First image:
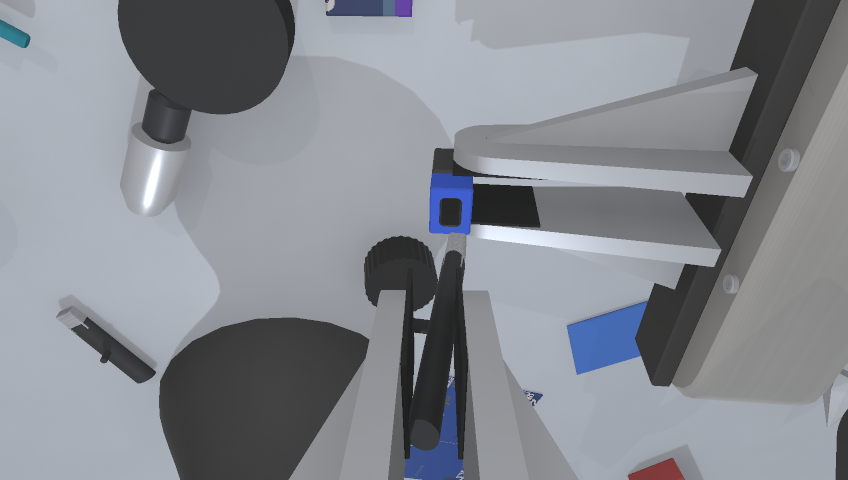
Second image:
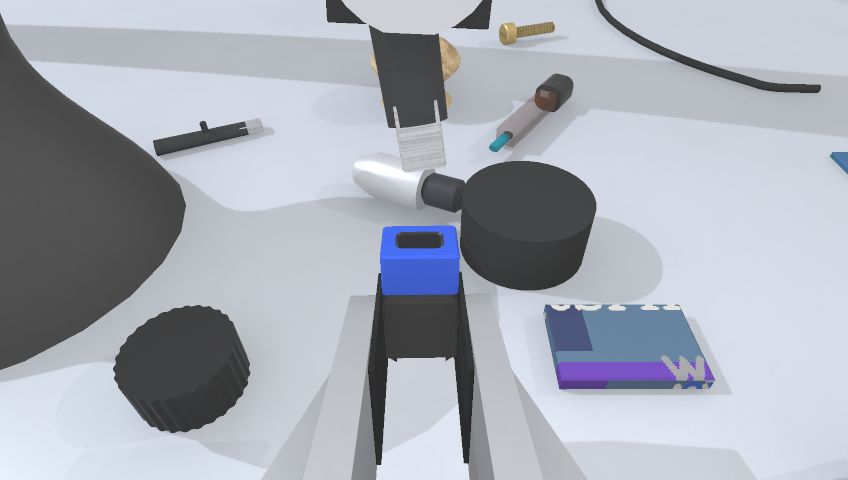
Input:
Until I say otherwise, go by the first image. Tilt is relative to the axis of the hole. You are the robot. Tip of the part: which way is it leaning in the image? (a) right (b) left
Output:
a

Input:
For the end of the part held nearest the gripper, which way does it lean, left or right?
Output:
left

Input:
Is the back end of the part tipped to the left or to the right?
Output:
left

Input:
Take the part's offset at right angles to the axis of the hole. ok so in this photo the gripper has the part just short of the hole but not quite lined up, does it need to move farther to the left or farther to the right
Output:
farther to the left

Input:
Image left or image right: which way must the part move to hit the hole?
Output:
Image left

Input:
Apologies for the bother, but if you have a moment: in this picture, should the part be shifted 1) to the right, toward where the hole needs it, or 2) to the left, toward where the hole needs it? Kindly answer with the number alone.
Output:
2

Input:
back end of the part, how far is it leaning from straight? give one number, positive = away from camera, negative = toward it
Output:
+8°

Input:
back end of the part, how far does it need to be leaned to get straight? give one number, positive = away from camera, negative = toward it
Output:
-8°

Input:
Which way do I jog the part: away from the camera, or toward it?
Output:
away
